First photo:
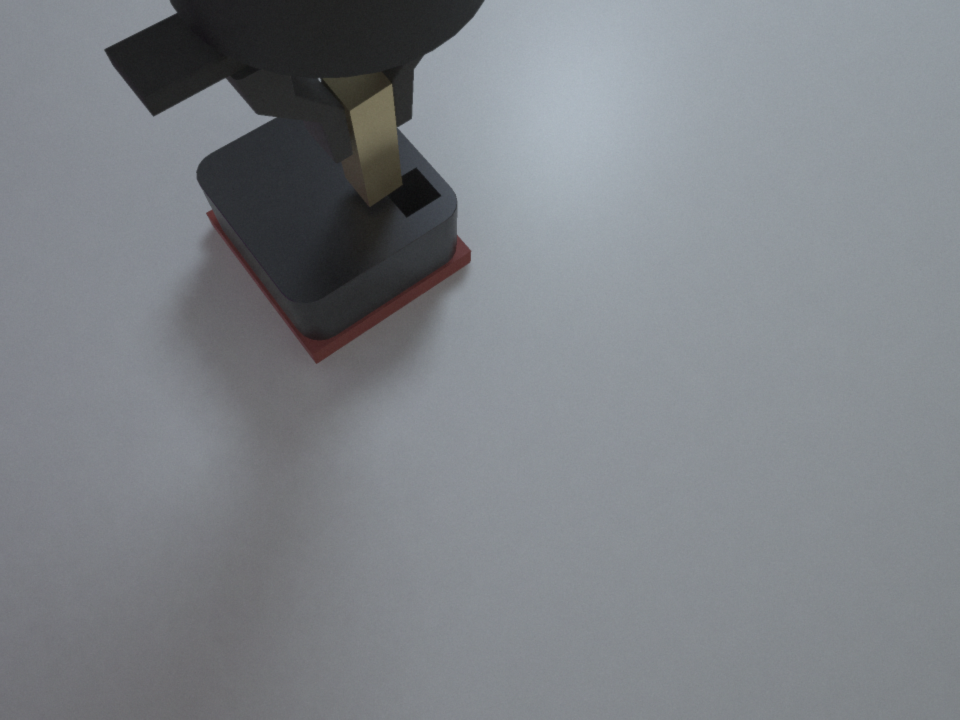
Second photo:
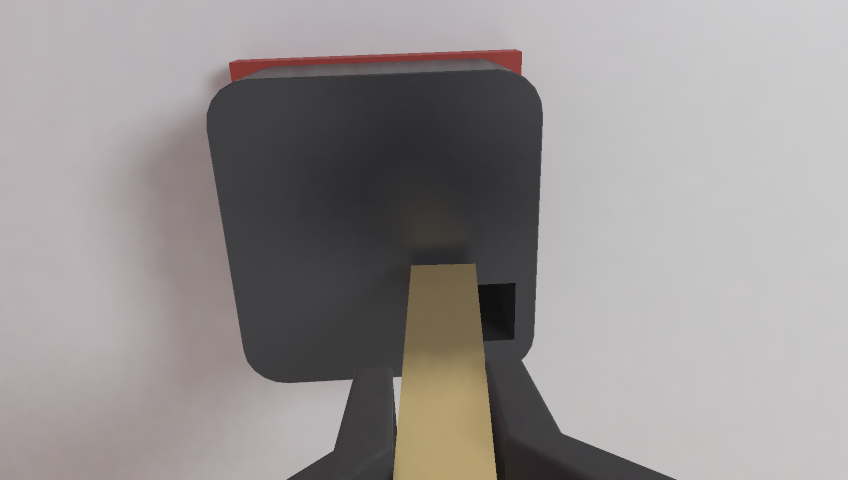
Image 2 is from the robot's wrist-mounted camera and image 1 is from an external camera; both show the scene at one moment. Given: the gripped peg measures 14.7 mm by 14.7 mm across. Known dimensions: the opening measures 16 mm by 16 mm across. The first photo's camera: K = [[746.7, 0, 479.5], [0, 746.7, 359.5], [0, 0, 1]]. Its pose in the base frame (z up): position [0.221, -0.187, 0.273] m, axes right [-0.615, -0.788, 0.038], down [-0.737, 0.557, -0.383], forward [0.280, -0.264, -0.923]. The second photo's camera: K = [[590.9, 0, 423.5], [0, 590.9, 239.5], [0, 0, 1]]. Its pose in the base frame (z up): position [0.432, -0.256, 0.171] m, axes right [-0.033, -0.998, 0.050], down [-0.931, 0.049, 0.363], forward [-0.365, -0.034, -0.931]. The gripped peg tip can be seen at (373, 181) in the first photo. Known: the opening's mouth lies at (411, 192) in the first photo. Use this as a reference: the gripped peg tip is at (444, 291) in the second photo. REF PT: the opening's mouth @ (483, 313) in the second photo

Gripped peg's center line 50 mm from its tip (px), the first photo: (359, 101)
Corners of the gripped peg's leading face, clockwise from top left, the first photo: (345, 177), (378, 155), (402, 184), (369, 207)
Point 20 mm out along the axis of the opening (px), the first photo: (408, 157)
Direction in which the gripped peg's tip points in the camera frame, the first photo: [-0.05, 0.24, 0.97]
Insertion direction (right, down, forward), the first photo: [-0.04, 0.38, 0.92]
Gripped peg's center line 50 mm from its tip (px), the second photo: (445, 462)
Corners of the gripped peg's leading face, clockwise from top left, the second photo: (411, 265), (475, 263), (475, 316), (414, 317)
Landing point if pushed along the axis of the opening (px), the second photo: (442, 282)
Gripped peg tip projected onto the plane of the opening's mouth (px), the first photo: (375, 189)
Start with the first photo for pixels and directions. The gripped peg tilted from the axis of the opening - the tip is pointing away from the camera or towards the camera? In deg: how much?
Away, 8.4°
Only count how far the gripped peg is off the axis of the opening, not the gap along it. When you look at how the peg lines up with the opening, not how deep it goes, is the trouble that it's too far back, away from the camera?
Yes
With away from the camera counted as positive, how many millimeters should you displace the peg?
-3 mm
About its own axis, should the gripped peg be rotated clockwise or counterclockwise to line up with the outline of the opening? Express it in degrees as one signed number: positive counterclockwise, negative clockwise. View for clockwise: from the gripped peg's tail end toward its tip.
-0.9
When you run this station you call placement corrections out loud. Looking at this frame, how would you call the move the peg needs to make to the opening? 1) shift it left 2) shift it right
2
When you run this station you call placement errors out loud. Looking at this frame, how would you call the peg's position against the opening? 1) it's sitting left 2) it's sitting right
1
